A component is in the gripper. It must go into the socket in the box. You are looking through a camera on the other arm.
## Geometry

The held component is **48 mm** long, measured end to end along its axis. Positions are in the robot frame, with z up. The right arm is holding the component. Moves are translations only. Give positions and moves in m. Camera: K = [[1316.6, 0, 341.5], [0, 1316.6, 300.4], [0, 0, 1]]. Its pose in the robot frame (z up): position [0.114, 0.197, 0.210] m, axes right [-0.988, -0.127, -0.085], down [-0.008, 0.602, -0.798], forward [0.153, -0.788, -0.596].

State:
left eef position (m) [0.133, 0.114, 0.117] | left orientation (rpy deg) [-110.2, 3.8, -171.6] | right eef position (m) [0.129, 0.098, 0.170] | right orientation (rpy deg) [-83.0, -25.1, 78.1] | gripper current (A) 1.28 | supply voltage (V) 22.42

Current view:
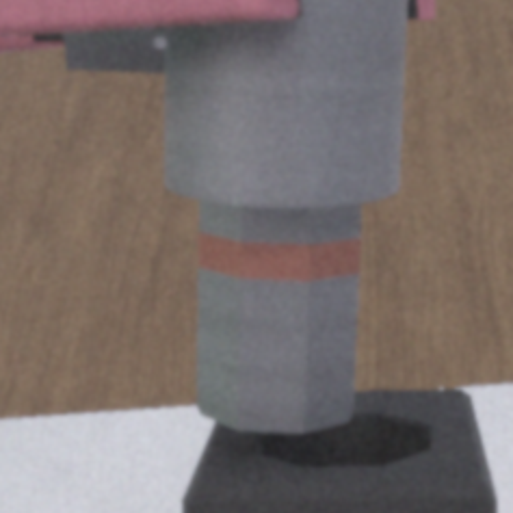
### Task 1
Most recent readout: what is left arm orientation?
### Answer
[-110.2, 3.8, -171.6]
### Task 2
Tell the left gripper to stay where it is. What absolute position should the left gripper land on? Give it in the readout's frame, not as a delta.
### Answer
[0.133, 0.114, 0.117]
